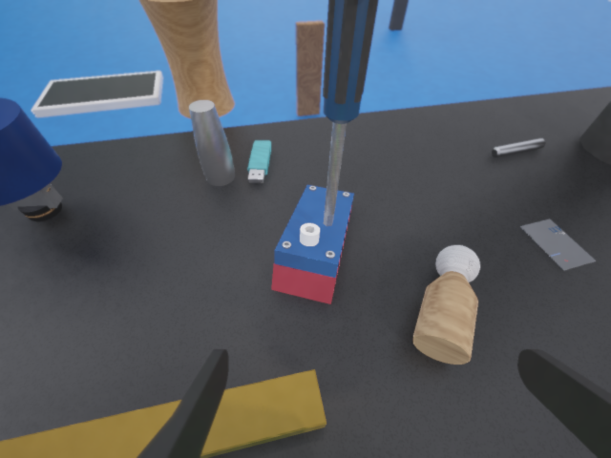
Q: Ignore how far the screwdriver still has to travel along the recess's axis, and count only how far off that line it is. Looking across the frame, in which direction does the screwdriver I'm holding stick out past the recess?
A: To the right.
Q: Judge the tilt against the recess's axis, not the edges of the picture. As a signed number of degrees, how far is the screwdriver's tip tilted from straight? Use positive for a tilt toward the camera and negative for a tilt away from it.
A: -10°
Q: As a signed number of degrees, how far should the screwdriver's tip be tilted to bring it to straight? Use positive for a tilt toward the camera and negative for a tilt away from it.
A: +10°
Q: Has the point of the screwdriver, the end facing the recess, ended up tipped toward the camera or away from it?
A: Away from it
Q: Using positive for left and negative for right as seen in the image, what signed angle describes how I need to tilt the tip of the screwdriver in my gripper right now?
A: 2°
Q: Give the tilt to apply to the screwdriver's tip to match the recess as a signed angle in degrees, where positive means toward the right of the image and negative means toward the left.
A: -2°
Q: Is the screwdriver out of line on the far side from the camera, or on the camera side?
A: On the far side from the camera, 6.9 mm.
